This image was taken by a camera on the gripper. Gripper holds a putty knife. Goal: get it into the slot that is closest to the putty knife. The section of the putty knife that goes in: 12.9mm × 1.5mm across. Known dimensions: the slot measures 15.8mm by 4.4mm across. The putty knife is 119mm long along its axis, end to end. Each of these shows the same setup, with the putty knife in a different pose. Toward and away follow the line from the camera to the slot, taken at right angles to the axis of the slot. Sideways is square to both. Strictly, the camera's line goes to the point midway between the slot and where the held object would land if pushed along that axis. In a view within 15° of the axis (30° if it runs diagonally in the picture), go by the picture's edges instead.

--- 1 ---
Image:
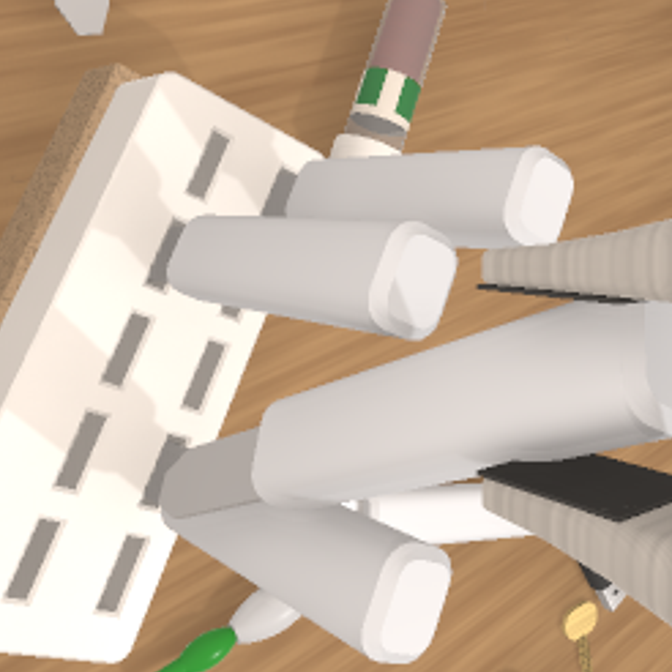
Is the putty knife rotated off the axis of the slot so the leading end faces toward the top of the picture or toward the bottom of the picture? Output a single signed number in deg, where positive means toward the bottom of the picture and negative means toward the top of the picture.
18.9

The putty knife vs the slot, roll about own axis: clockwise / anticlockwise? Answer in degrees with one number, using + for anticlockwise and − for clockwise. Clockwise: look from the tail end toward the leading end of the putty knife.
0.5
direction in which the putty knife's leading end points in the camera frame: [-0.73, 0.32, 0.60]

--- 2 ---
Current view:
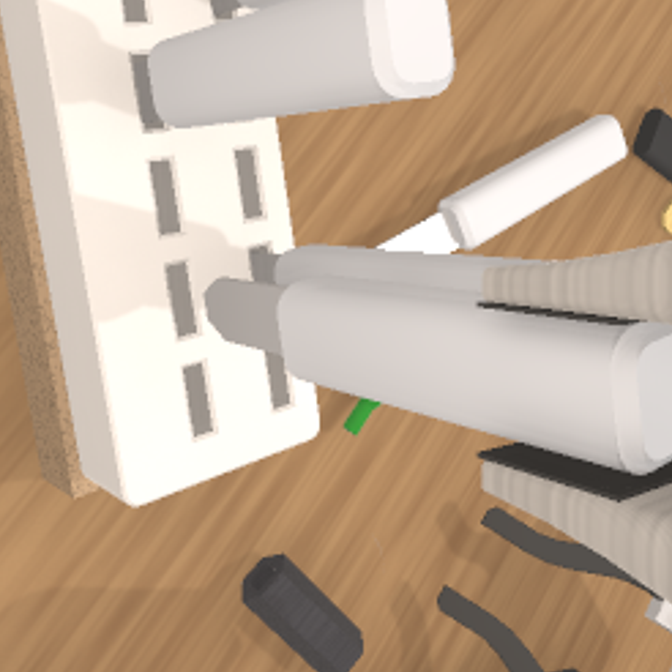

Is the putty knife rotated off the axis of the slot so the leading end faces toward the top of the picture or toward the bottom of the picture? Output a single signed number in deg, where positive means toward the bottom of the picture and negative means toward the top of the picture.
0.0

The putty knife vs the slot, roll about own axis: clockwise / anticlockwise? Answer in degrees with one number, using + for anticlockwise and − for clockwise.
0.0
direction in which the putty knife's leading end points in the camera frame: [-0.69, 0.00, 0.72]

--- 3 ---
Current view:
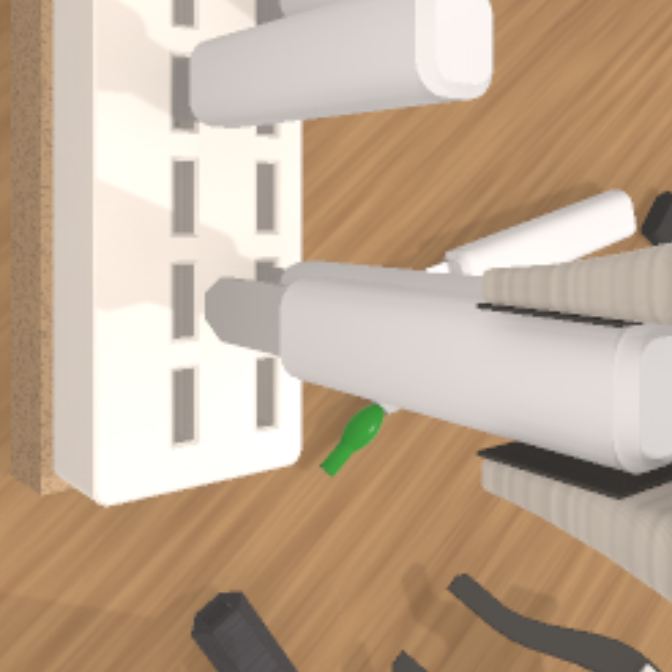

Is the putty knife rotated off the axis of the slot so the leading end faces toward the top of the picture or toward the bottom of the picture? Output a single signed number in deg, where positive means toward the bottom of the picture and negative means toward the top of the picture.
0.0

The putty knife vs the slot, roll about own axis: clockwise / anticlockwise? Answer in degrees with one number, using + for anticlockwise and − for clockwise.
0.0
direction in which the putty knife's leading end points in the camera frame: [-0.69, 0.00, 0.72]

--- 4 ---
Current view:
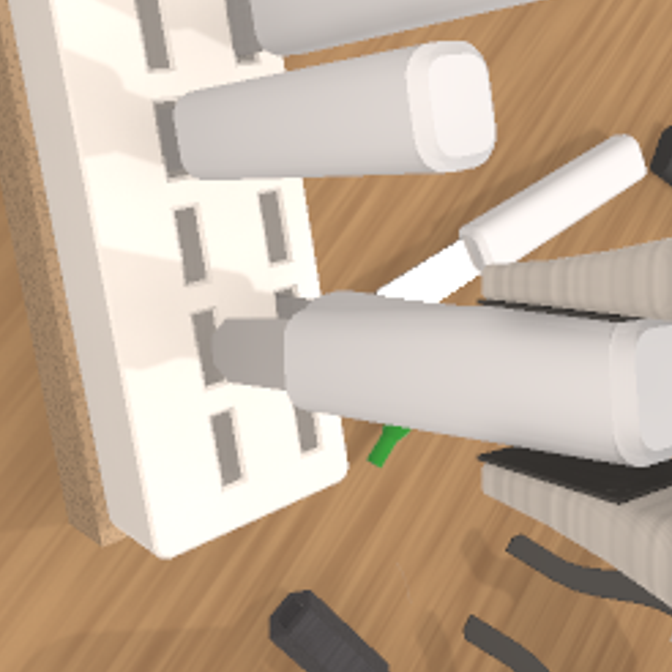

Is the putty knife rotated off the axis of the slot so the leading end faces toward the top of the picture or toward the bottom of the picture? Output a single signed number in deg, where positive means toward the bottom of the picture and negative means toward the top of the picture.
4.3

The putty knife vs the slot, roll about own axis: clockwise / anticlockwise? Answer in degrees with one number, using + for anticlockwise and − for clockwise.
-10.2
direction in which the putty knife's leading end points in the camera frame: [-0.68, 0.08, 0.73]

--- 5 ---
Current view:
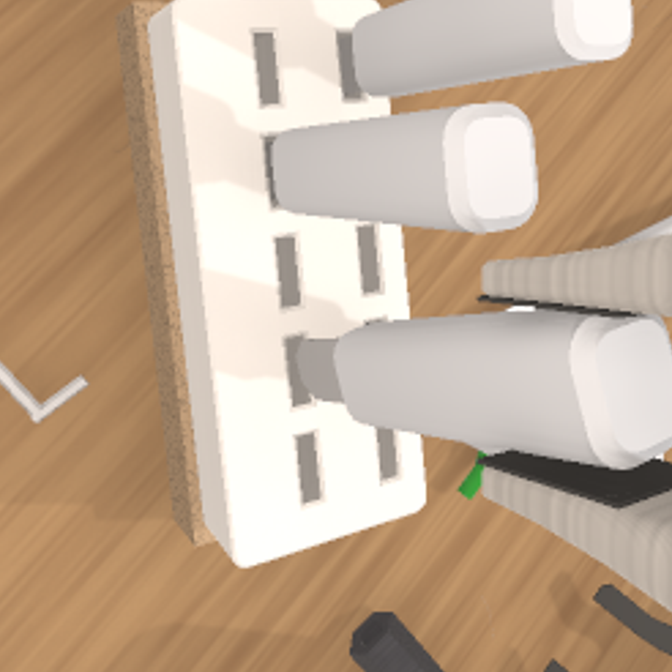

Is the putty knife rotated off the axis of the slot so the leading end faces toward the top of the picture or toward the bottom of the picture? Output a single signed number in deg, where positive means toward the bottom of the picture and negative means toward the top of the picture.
7.5

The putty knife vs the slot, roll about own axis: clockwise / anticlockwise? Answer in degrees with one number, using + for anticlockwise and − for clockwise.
5.6
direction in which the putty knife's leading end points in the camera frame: [-0.52, 0.14, 0.84]

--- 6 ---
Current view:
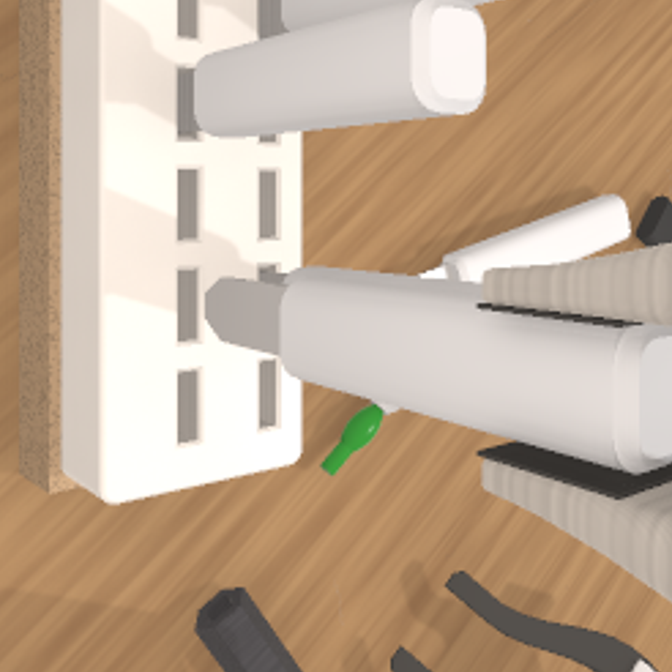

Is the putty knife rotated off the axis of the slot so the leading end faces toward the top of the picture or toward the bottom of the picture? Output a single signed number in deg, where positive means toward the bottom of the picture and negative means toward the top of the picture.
0.0

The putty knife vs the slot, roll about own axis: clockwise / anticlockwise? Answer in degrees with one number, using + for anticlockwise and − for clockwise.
0.0
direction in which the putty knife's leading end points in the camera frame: [-0.69, 0.00, 0.72]
